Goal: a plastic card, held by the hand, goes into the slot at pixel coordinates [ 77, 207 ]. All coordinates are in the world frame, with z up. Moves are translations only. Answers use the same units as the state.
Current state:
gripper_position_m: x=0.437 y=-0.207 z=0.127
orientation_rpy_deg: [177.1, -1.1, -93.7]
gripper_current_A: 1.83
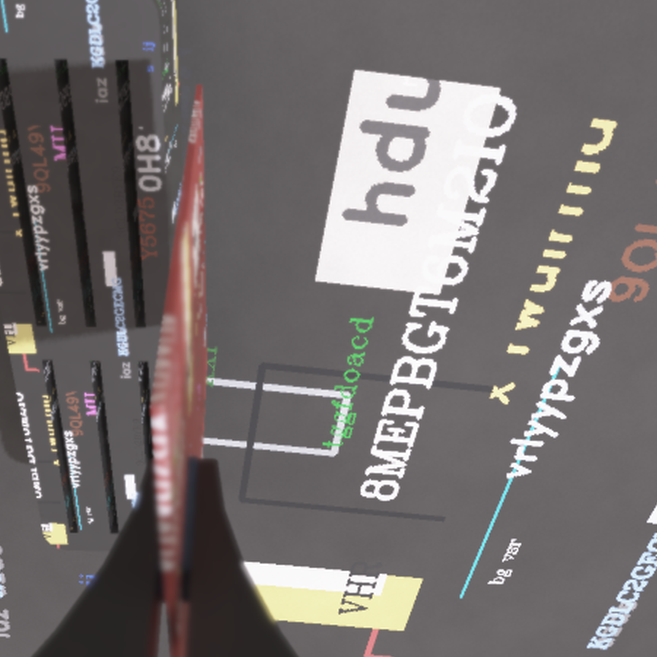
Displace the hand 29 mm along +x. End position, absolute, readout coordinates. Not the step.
x=0.466 y=-0.207 z=0.127
